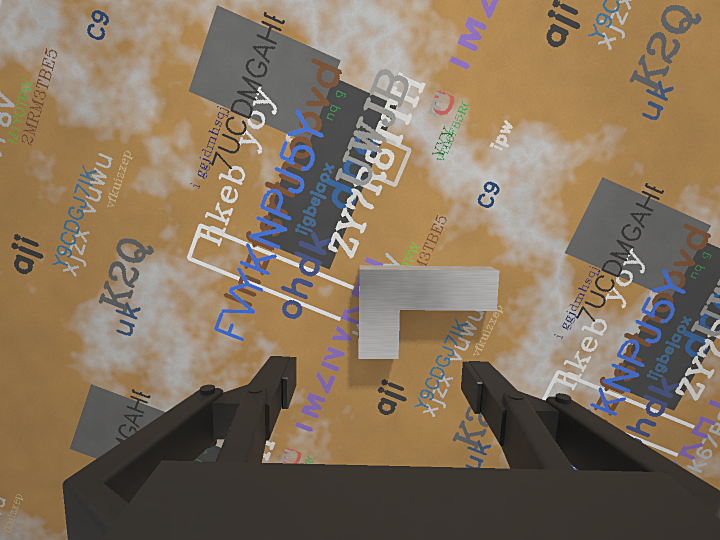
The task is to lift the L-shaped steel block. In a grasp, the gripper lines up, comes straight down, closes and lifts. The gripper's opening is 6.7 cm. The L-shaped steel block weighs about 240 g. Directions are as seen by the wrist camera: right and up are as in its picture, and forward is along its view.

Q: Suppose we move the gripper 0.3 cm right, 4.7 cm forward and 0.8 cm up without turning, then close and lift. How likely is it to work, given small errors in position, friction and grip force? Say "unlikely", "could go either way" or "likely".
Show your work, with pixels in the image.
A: Open fingertips: [317, 334] and [445, 337]
Their height above the table: 1.8 cm
Way in: clear.
Between the pads: nothing. They close 0.4 cm short of it.
Answer: unlikely

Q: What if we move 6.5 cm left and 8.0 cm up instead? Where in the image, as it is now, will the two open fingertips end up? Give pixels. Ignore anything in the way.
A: [137, 173] and [302, 177]

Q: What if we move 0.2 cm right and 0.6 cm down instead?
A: [302, 385] and [466, 389]
